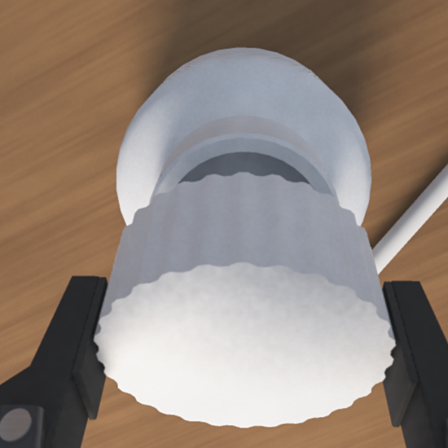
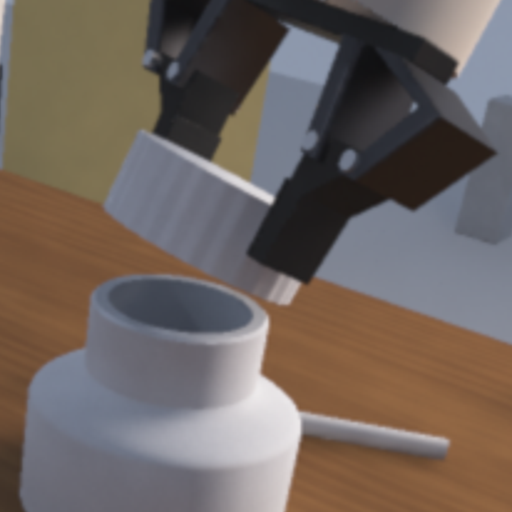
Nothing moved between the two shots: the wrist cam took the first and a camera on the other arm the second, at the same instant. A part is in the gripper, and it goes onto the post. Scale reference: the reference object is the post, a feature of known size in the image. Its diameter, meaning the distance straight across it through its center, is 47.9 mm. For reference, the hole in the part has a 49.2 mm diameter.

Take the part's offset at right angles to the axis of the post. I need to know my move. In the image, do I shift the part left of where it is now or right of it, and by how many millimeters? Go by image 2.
Left of it, 2 mm
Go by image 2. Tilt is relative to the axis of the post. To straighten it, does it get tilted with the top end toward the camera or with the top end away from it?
Top toward
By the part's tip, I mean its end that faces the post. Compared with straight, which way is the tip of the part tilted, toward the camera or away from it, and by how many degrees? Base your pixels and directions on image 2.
Toward the camera, 11°
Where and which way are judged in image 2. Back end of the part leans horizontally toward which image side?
Right
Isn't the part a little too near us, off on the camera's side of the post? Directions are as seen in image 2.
No
